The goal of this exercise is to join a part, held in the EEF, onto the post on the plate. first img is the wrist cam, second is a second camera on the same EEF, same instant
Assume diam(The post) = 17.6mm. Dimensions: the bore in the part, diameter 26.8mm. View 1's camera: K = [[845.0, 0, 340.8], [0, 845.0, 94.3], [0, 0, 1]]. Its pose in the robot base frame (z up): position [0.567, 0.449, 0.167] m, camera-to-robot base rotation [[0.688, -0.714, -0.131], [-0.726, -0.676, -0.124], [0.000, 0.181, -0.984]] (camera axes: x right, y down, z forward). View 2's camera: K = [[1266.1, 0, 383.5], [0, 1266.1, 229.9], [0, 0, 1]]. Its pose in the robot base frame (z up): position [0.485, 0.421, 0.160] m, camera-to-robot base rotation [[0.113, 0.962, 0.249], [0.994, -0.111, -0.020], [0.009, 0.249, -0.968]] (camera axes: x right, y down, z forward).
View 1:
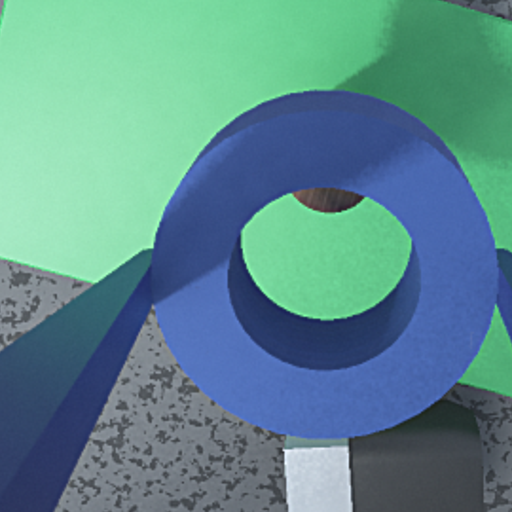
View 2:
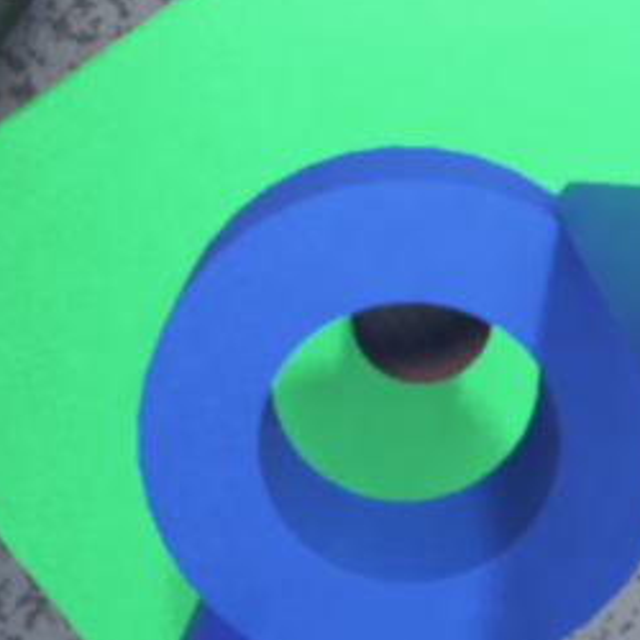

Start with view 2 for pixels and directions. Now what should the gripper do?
It's lined up and straight, so push it straight on.
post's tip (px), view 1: (330, 168)
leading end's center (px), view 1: (326, 239)
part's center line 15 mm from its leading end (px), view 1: (324, 277)
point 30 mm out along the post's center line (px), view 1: (327, 220)
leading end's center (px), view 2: (404, 379)
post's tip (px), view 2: (422, 317)
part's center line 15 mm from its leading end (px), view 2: (408, 440)
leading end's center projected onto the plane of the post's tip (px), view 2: (399, 296)
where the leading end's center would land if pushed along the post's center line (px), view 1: (329, 188)
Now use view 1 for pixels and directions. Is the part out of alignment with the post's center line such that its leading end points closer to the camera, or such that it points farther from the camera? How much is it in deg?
0 degrees
